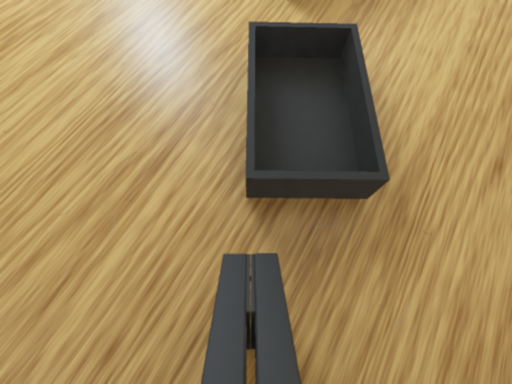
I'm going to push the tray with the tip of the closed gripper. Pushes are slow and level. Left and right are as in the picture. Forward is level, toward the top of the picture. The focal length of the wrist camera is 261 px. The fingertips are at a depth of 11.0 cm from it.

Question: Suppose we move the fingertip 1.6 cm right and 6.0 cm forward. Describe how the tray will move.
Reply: It slides along with almost no turn.

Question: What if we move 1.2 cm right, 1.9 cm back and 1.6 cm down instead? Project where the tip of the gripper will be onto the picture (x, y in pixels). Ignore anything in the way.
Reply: (277, 319)

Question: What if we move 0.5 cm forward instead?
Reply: (250, 261)
